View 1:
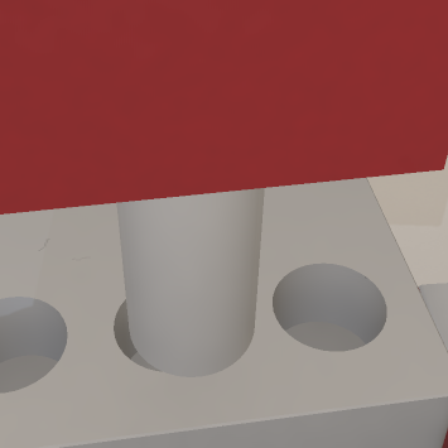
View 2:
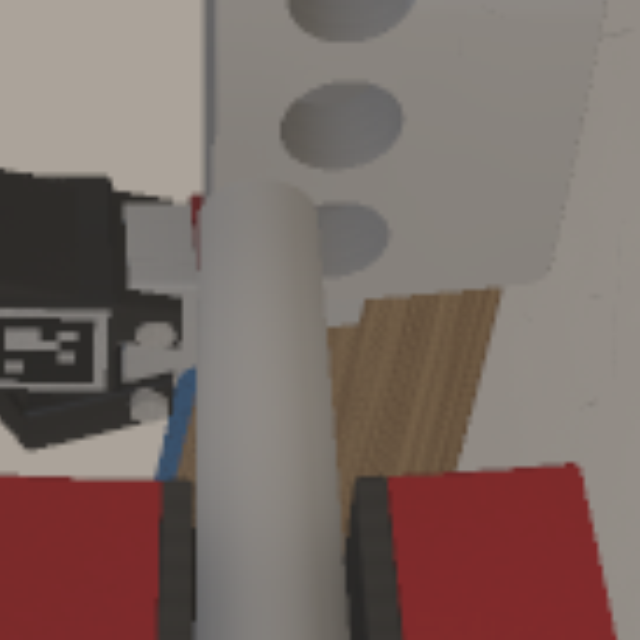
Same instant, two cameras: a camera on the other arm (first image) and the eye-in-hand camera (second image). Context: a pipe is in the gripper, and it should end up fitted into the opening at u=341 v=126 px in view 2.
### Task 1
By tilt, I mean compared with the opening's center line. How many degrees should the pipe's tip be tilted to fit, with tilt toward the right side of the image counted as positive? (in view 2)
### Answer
-4°
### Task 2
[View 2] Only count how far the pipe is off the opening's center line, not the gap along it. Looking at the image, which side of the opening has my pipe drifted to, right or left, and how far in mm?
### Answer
Left, 9.3 mm
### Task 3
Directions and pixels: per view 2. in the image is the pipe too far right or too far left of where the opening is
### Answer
too far left
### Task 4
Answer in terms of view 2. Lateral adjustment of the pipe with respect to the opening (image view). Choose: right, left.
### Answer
Right
